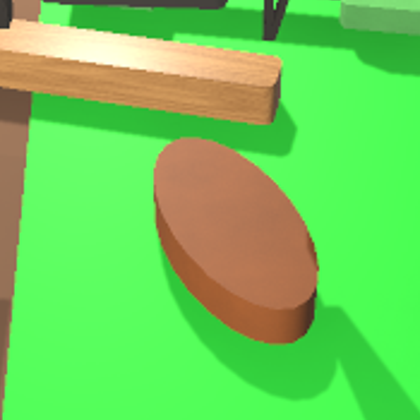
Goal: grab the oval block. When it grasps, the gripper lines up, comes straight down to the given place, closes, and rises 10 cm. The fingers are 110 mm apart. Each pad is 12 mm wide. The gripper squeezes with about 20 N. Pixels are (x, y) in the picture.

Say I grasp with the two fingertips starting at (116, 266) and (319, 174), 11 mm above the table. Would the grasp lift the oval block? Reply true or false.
true
